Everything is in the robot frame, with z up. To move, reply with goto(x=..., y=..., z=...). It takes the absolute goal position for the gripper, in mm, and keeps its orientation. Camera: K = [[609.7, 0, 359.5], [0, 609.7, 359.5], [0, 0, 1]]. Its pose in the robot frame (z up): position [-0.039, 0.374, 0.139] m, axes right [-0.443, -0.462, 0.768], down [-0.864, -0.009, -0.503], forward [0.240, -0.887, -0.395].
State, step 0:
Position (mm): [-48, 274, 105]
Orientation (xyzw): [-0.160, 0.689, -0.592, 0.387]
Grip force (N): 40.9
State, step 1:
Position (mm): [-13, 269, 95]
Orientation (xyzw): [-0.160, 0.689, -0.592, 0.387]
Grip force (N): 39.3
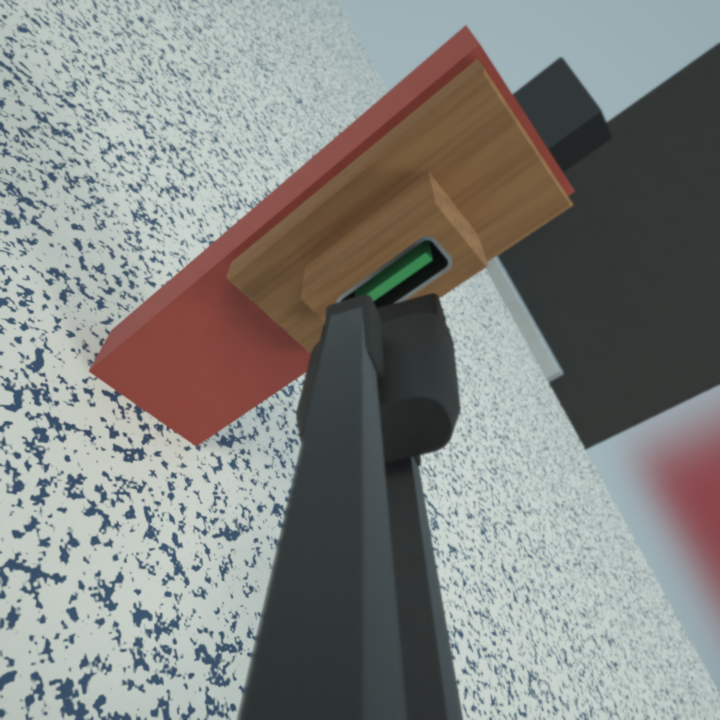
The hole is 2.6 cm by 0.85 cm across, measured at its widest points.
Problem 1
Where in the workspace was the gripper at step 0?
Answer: [-48, 274, 105]

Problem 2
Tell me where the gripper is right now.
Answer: [-13, 269, 95]

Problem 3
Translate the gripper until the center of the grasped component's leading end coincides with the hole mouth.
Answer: goto(x=-4, y=260, z=98)

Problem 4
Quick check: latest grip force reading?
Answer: 39.3 N

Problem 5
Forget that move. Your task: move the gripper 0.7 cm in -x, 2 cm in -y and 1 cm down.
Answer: goto(x=-20, y=249, z=85)
